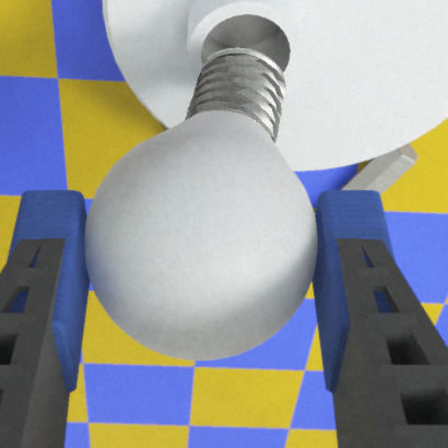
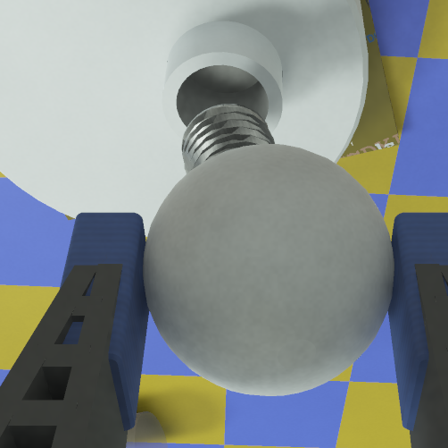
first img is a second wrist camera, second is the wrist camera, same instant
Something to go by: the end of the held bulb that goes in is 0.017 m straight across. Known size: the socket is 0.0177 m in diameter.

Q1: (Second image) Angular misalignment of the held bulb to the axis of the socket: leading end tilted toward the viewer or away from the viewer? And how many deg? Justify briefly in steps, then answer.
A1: Leading end at [225, 143]
50 mm back along its center line: [285, 319]
If it were straight, that would be at [213, 358]
The difference has a component of 34.4 px toward the viewer
At about 4.53 px/mm, that's 34.4 / 4.53 = 7.6 mm
Its back end leans asin(7.6 / 50) = 9° that way, so its leading end points away from the viewer
So: away, 9°
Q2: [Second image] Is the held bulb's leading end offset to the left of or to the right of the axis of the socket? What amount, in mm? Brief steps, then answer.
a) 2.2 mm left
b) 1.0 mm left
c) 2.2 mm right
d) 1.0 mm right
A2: Leading end at [225, 143], socket at [222, 105]
Gap along the axis ≈ 10.4 mm
Pushed straight in, it lands at [227, 109]
Its miss has a component of 5.1 px to the right
Scale that way ≈ 5.23 px/mm
Offset = 5.1 / 5.23 = 1.0 mm
So: d
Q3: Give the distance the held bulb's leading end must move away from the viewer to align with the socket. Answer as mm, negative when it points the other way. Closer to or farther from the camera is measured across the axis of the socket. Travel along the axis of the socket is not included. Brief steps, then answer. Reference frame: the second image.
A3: The second image: leading end at [225, 143], socket at [222, 105]
The first image: leading end at [243, 81], socket at [245, 54]
Let g be the gap along the axis, d the offset away from the second image's camera, and s the offset to the right in the second image
s ≈ 1.0 mm
In the second image it looks 6.7 mm out along the axis: 0.58 g + 0.82 d = 6.7
In the first image it looks 4.7 mm out along the axis: 0.54 g - 0.83 d - 0.16 s = 4.7
Solving: g = 10.3 mm, d = 0.9 mm
So: -0.9
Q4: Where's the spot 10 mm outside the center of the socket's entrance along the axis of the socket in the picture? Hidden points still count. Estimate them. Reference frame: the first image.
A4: [247, 84]
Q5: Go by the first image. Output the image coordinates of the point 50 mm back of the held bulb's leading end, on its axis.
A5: [185, 302]
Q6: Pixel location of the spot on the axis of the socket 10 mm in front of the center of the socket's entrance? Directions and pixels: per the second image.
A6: [220, 137]
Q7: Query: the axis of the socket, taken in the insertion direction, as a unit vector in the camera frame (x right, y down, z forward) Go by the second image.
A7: [0.00, -0.73, 0.68]
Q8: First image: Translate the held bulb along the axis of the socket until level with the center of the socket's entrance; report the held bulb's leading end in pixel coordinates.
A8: [241, 50]
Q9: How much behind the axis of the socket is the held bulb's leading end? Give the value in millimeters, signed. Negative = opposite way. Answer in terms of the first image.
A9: -1.1
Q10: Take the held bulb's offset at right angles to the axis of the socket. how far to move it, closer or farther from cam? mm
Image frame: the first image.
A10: farther, 1.1 mm
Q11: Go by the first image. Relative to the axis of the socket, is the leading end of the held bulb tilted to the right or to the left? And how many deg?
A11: right, 12°
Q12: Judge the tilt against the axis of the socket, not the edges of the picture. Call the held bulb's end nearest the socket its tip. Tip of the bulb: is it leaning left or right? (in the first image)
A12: Right.
